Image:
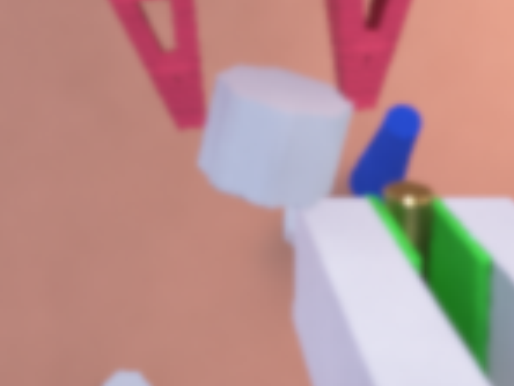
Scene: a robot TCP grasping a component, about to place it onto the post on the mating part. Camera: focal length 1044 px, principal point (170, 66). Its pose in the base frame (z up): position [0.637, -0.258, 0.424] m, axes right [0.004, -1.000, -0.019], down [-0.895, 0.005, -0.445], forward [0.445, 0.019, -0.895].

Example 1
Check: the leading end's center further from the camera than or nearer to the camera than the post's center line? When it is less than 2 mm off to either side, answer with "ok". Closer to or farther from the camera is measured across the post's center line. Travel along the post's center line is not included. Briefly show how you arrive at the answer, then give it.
Leading end at (262, 179), post at (409, 190)
Gap along the axis ≈ 6.3 mm
Pushed straight on, it lands at (261, 218)
Its miss has a component of 39.9 px nearer to the camera
Scale that way ≈ 2.71 px/mm
Offset = 39.9 / 2.71 = 14.7 mm
Answer: nearer
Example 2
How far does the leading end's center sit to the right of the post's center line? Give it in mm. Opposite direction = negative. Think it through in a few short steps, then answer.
Leading end at (262, 179), post at (409, 190)
Gap along the axis ≈ 6.3 mm
Pushed straight on, it lands at (261, 218)
Its miss has a component of 146.2 px to the left
Scale that way ≈ 6.55 px/mm
Offset = 146.2 / 6.55 = 22.3 mm
Answer: -22.3
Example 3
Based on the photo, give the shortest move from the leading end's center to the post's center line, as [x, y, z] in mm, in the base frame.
[7.4, -24.4, -8.2]
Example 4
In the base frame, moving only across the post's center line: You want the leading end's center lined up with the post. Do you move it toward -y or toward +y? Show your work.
Move to the right ≈ 22.3 mm, along [-0.12, -0.99, 0.10]
Move further from the camera ≈ 14.7 mm, along [0.68, -0.16, -0.71]
y: 22.3 × -0.99 + 14.7 × -0.16 = -24.4 mm
Answer: -y
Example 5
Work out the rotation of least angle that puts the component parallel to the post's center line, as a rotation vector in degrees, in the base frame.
[-8, 0, 8]
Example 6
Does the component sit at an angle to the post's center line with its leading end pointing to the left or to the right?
left
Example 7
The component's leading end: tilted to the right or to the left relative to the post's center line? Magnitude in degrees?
left, 11 degrees
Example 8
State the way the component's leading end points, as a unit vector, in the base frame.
[-0.71, 0.21, -0.68]
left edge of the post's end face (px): (387, 188)
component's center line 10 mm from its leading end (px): (278, 117)
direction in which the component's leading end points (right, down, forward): [-0.20, 0.94, 0.30]
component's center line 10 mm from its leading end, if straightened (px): (264, 116)
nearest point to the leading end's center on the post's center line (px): (412, 153)
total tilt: 11 degrees
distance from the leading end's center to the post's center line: 26.7 mm
